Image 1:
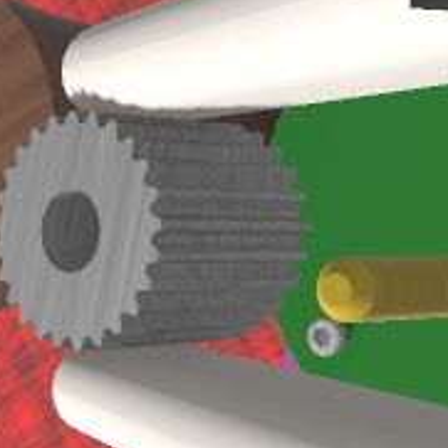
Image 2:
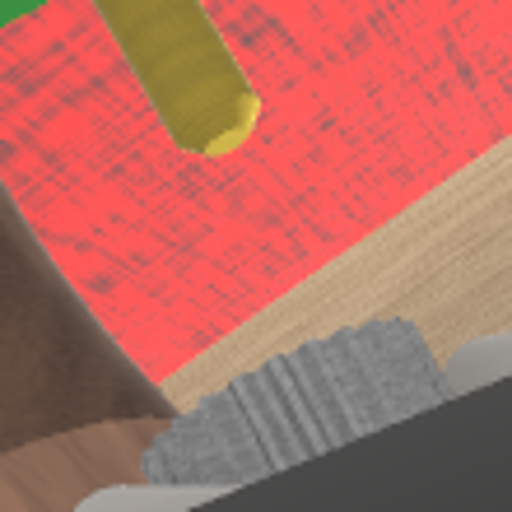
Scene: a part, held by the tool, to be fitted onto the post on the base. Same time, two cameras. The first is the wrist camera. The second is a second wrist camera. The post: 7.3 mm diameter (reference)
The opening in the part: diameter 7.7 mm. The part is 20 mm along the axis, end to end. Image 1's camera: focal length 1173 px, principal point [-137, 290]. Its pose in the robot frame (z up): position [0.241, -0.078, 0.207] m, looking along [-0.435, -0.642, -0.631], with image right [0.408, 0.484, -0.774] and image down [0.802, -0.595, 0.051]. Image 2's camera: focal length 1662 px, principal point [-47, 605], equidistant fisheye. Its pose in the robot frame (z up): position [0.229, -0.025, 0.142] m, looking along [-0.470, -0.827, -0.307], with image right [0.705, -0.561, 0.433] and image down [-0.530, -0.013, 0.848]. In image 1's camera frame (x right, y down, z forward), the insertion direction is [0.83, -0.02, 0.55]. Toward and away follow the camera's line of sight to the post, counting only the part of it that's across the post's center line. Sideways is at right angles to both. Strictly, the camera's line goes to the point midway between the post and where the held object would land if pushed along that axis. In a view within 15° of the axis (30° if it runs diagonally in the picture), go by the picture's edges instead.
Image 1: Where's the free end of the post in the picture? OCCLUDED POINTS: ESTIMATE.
[335, 290]
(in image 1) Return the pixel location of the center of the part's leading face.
[215, 232]
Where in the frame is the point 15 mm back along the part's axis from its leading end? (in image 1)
[107, 231]
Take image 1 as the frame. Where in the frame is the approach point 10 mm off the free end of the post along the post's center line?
[277, 292]
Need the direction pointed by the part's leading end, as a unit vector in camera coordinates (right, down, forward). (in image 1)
[0.83, -0.02, 0.55]
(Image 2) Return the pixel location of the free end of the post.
[228, 141]
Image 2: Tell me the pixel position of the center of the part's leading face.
[279, 398]
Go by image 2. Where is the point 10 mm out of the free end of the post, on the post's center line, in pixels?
[290, 252]
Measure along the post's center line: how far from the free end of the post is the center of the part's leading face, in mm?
20.0 mm
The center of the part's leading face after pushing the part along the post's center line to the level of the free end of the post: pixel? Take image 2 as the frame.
[154, 167]
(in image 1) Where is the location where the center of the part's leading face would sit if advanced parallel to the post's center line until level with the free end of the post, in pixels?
[336, 233]
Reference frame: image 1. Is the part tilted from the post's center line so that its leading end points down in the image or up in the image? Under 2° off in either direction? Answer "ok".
ok
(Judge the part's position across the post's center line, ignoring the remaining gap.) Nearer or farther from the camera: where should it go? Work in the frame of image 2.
farther
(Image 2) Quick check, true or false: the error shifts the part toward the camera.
True
